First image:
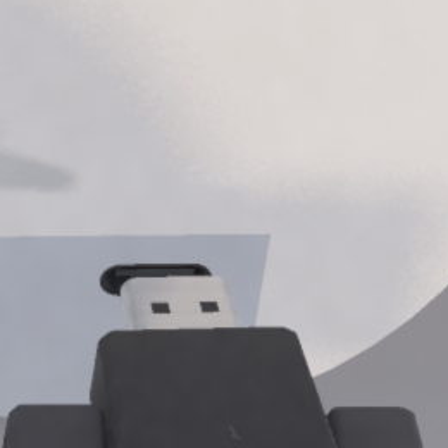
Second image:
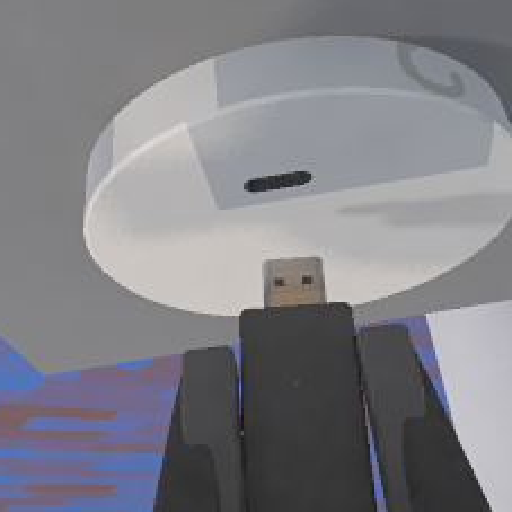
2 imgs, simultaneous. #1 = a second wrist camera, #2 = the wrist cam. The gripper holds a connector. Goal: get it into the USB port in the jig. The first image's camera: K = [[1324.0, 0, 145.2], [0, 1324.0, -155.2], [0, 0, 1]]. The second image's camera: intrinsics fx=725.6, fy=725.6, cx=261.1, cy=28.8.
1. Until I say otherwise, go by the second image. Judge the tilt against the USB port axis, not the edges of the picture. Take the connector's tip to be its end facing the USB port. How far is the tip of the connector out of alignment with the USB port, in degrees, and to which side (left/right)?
4 degrees, right

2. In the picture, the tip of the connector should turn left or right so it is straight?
left

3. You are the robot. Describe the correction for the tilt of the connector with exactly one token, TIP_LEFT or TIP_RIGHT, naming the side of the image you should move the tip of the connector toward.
TIP_LEFT

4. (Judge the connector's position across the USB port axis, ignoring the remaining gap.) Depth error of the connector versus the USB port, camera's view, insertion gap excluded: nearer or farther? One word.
farther

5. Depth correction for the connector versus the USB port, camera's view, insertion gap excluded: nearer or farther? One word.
nearer

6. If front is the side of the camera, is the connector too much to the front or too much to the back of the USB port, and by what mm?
Too much to the back, 7 mm.

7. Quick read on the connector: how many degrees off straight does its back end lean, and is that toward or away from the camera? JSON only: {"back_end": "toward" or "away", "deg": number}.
{"back_end": "away", "deg": 3}

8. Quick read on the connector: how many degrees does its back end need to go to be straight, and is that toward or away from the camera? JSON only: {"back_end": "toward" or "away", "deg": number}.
{"back_end": "toward", "deg": 3}

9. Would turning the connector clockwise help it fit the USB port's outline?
No.

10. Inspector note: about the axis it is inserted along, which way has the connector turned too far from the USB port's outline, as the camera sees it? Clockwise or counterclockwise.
clockwise

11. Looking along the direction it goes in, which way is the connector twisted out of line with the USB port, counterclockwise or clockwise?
It's twisted 4° clockwise out of line.
